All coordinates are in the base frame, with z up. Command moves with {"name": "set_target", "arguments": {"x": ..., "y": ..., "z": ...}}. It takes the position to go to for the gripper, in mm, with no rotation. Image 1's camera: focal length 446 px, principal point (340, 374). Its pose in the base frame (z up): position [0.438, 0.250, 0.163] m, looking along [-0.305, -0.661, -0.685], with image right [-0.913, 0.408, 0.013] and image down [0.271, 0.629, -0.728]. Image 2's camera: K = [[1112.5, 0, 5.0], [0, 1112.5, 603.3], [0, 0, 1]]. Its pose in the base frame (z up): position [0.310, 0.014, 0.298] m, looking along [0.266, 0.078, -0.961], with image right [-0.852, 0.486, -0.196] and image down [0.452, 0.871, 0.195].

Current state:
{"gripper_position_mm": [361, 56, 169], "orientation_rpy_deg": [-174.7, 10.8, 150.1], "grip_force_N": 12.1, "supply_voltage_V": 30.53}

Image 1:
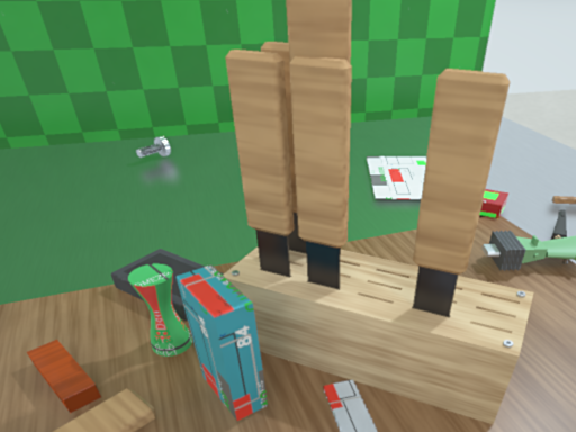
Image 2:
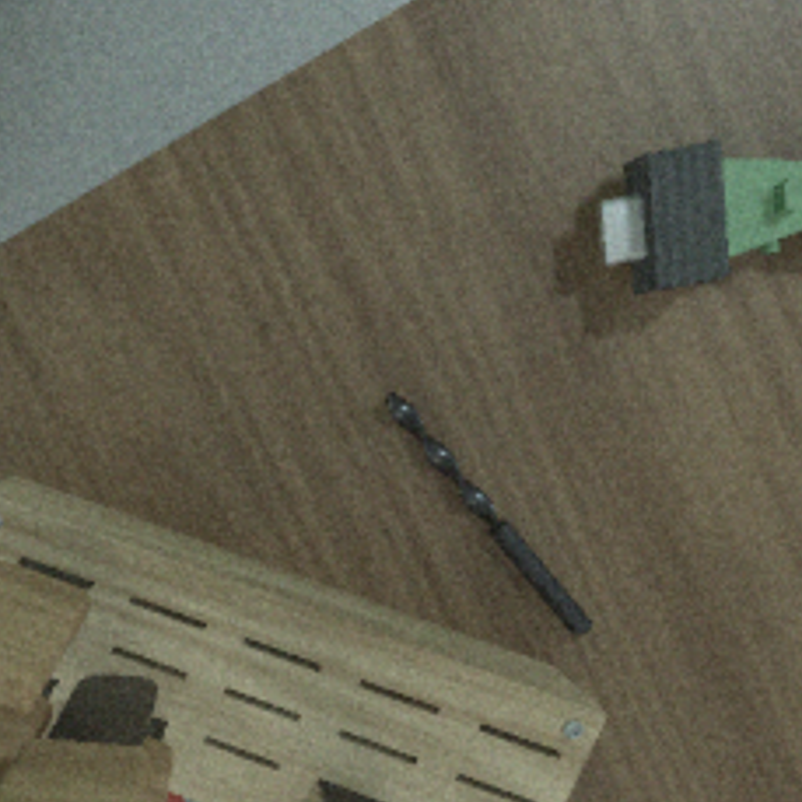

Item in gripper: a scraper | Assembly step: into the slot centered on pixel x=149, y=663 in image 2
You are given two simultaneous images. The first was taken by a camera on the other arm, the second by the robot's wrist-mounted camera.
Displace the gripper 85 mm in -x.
{"name": "set_target", "arguments": {"x": 276, "y": 56, "z": 169}}
